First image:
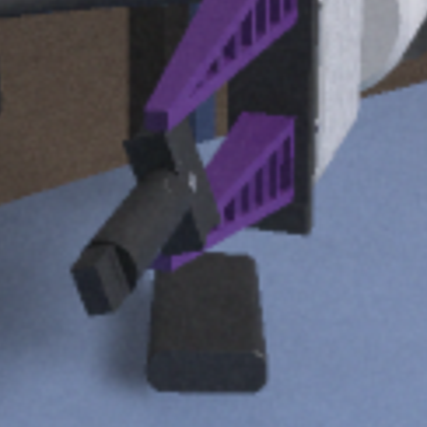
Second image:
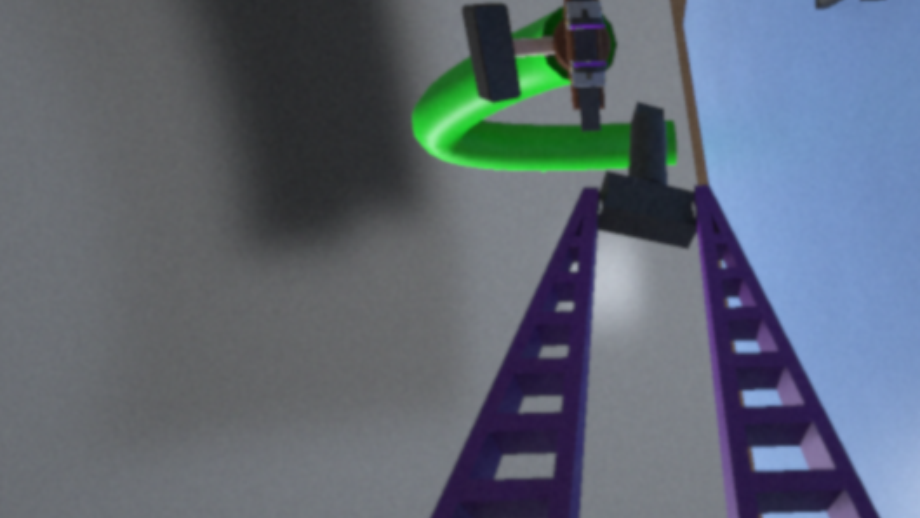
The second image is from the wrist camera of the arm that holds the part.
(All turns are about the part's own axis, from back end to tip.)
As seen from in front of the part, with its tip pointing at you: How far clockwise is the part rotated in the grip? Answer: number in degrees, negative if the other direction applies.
-18
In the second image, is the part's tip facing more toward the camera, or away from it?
Away
